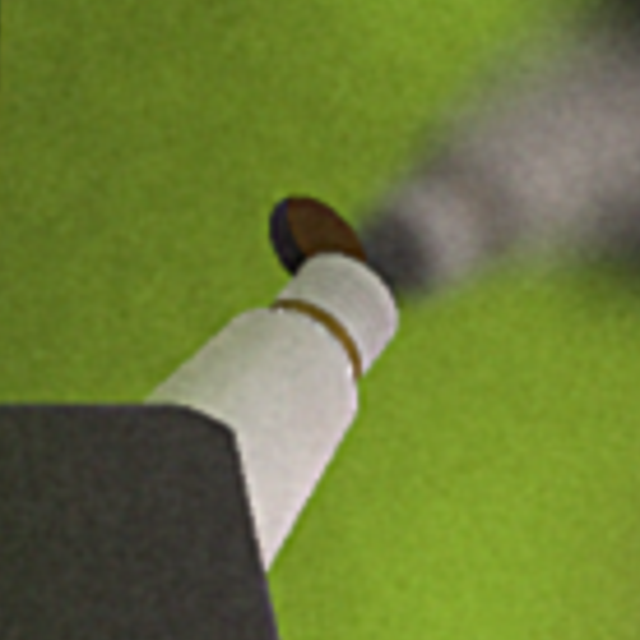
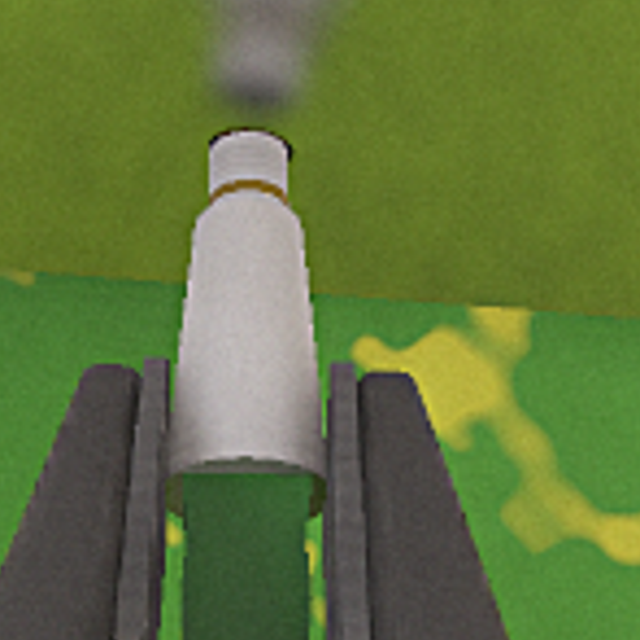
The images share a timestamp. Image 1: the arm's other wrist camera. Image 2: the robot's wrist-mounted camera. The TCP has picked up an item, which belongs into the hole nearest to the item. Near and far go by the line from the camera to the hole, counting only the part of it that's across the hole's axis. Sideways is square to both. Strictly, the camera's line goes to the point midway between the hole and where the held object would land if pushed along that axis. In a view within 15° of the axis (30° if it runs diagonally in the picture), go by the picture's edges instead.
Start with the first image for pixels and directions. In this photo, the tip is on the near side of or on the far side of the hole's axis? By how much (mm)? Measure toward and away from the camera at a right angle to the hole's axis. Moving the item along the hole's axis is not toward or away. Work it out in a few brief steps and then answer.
The first image: tip at [349, 298], hole at [316, 247]
The second image: tip at [248, 153], hole at [250, 150]
Let g be the gap along the axis, d the offset away from the first image's camera, and s the offset downward in the first image
s ≈ 2.5 mm
In the first image it looks 0.4 mm out along the axis: 0.73 g + 0.68 d - 0.01 s = 0.4
In the second image it looks -0.1 mm across the axis (right is positive): 0.89 d + 0.46 s = -0.1
Solving: g = 1.9 mm, d = -1.4 mm
Final answer: 1.4 mm to the near side
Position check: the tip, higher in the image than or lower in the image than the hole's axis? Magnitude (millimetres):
2.5 mm lower
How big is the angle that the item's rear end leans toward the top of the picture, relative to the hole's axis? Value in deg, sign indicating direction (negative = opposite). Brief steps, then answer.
Tip at [349, 298]
10 mm back along its center line: [226, 451]
If it were straight, that would be at [210, 428]
The difference has a component of 27.9 px toward the bottom of the picture
At about 27.04 px/mm, that's 27.9 / 27.04 = 1.0 mm
Its rear end leans asin(1.0 / 10) = 6° that way, so its tip points toward the top of the picture
Final answer: -6
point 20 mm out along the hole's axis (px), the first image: [19, 511]
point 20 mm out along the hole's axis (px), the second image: [221, 467]
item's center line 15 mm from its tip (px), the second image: [246, 386]
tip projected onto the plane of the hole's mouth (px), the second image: [251, 125]
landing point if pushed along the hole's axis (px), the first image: [372, 277]
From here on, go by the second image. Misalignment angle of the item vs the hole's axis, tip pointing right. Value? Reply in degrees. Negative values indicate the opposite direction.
-4
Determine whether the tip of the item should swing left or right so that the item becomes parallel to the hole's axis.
right
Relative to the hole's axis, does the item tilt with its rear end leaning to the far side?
no
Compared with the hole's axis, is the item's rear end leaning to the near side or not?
yes
